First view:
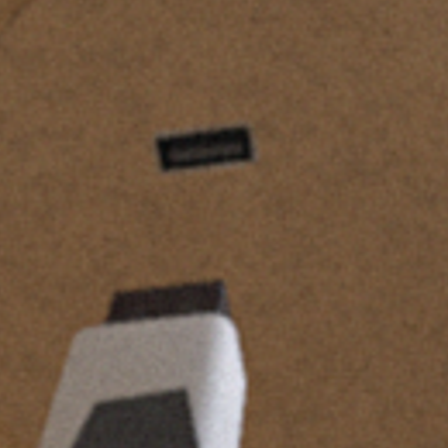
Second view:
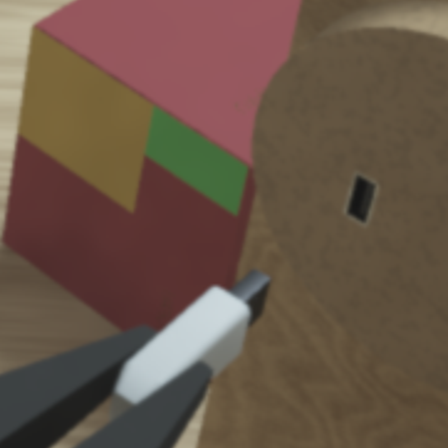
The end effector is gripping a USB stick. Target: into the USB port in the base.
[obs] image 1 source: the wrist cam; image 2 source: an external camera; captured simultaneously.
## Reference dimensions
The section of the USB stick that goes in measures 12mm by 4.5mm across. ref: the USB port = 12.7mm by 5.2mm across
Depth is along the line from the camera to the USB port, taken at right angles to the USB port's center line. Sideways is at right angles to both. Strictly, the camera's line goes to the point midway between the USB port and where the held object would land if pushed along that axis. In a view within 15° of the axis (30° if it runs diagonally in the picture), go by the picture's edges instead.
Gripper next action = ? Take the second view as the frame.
It's lined up and straight, so guide it straight in.
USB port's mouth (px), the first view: (204, 148)
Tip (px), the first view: (172, 302)
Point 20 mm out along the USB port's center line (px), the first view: (191, 212)
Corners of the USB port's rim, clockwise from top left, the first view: (153, 137), (248, 124), (254, 160), (161, 172)
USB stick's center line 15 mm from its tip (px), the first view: (155, 378)
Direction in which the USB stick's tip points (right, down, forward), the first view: [0.08, -0.55, 0.83]
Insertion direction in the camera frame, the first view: [0.08, -0.55, 0.83]
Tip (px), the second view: (258, 291)
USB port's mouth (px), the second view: (361, 199)
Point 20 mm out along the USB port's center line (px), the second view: (312, 242)
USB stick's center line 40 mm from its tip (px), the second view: (150, 388)
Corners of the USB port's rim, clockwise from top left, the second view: (356, 173), (376, 184), (365, 224), (346, 213)
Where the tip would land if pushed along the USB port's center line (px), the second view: (362, 200)
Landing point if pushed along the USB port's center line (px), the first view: (203, 150)
